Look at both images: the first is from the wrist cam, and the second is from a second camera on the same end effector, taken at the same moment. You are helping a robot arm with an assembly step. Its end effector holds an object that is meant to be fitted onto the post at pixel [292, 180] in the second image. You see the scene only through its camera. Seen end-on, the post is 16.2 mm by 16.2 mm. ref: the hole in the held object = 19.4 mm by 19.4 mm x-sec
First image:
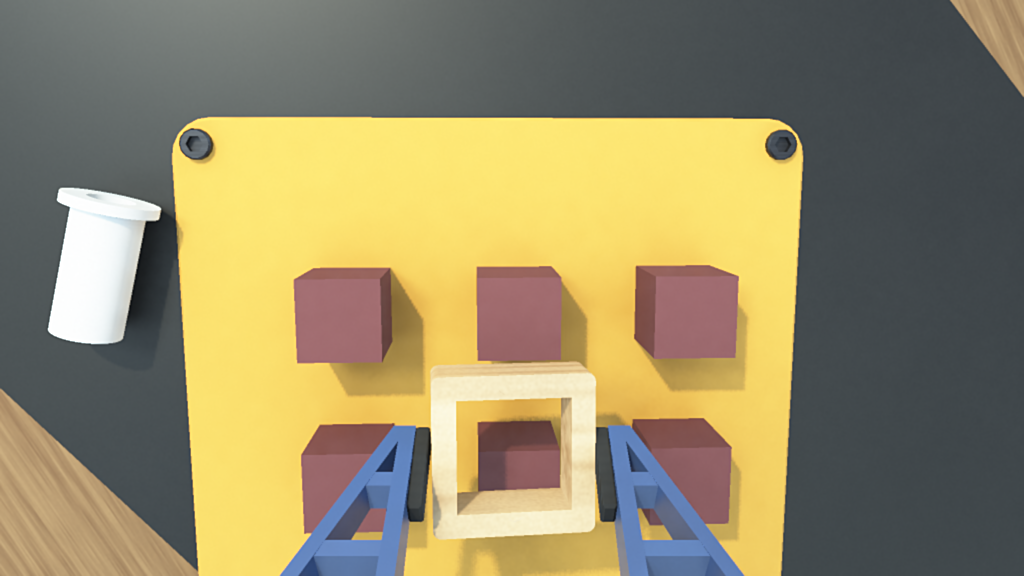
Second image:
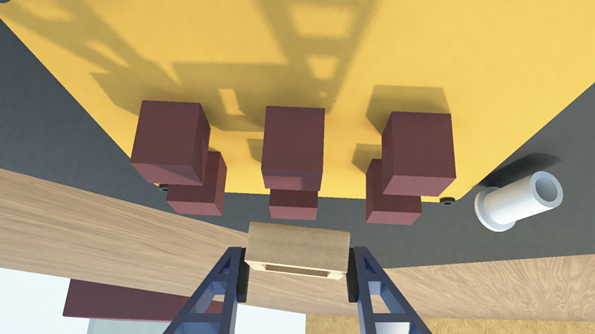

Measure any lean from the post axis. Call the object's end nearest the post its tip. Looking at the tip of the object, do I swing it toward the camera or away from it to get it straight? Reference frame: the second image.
Away
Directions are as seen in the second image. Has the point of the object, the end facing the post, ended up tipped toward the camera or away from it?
Toward the camera
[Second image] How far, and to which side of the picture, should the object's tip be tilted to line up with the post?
3.5° to the left
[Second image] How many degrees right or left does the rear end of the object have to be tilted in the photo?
3.5° right.
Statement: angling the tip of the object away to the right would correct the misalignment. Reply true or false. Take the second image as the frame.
false
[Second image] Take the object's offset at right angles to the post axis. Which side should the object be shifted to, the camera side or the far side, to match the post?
The camera side, 14.9 mm.
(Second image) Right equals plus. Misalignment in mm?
3.0 mm
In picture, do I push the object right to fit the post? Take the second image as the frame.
No
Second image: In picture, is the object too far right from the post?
Yes
